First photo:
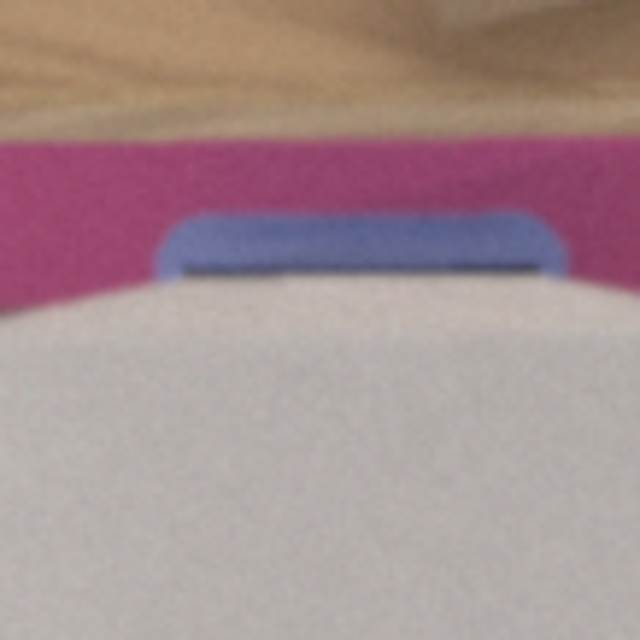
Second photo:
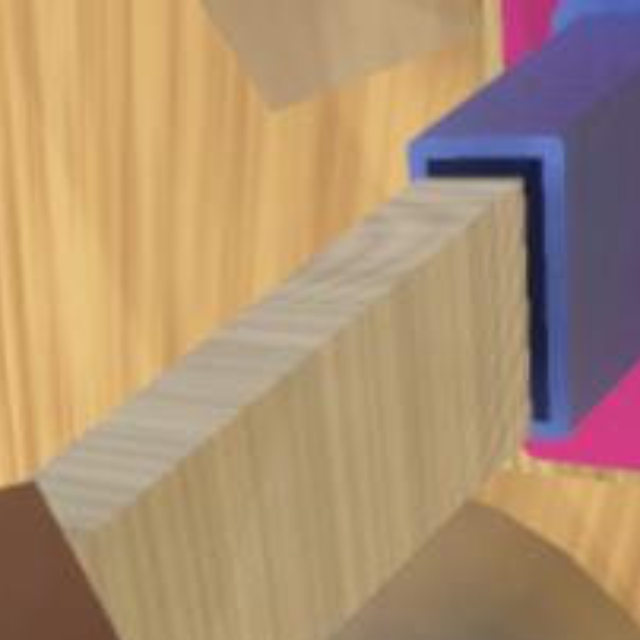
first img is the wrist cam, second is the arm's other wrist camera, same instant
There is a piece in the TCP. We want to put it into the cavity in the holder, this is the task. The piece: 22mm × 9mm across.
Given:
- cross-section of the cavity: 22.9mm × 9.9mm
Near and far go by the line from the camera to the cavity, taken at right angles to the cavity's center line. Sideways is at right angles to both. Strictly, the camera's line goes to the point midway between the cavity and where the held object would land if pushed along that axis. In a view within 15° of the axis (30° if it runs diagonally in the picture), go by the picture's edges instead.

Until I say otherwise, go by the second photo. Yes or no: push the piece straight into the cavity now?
Yes. It's lined up and straight, so guide it straight in.
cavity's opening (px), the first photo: (361, 344)
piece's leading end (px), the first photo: (359, 348)
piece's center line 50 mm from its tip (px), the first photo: (359, 402)
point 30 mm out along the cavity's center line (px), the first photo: (362, 369)
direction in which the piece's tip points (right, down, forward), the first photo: [-0.01, -0.05, 1.00]
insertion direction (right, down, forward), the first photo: [-0.01, -0.05, 1.00]
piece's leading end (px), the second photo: (475, 309)
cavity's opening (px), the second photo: (489, 293)
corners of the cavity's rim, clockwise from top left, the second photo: (425, 157), (543, 157), (549, 423), (441, 411)
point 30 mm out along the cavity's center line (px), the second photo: (300, 459)
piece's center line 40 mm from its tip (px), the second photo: (207, 545)
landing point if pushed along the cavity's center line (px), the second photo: (490, 295)
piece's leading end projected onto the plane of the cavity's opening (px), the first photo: (359, 346)
